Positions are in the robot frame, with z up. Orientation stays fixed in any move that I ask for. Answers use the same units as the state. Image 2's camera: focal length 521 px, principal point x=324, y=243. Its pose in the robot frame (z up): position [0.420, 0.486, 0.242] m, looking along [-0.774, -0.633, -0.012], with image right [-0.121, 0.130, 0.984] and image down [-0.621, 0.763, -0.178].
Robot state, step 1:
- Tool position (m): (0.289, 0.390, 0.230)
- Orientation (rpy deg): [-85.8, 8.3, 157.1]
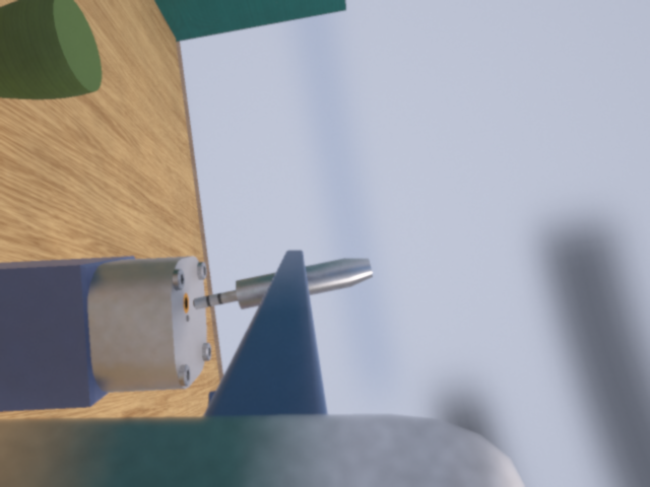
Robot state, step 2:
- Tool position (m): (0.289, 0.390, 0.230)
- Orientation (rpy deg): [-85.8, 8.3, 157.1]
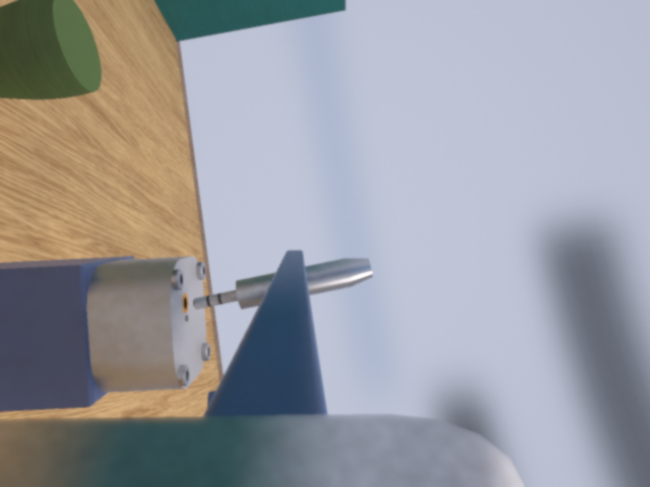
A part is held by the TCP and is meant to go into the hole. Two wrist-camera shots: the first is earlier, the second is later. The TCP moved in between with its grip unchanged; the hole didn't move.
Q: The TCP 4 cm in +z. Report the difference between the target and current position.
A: (0.000, 0.000, 0.040)
